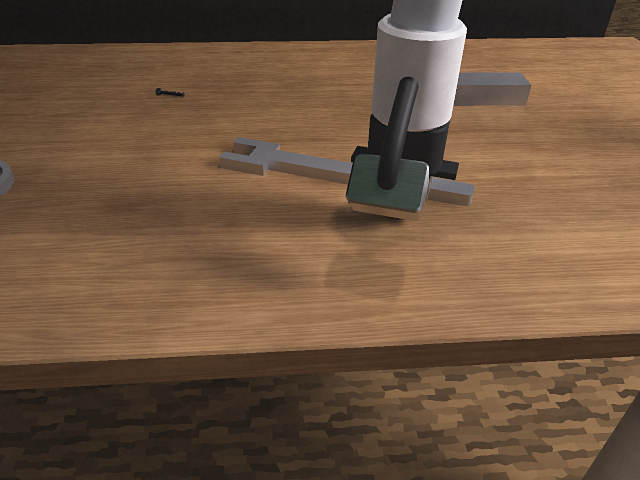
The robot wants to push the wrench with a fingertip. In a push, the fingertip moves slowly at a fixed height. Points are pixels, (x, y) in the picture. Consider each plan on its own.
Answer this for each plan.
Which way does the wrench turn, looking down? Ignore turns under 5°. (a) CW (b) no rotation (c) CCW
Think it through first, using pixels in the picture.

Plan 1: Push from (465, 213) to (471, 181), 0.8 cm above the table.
Center of mass: (333, 170)
Looking along the push, its line passes 13.2 cm right of the center of mass.
Pushing on the right turns it counterclockwise.
Answer: c

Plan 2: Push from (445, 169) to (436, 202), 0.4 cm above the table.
Center of mass: (333, 170)
Looking along the push, its line passes 10.5 cm left of the center of mass.
Pushing on the left turns it clockwise.
Answer: a

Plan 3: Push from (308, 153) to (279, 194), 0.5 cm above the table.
Center of mass: (333, 170)
Looking along the push, its line passes 3.5 cm right of the center of mass.
Pushing on the right turns it counterclockwise.
Answer: c

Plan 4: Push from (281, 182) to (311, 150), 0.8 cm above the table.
Center of mass: (333, 170)
Looking along the push, its line passes 3.4 cm left of the center of mass.
Pushing on the left turns it clockwise.
Answer: a
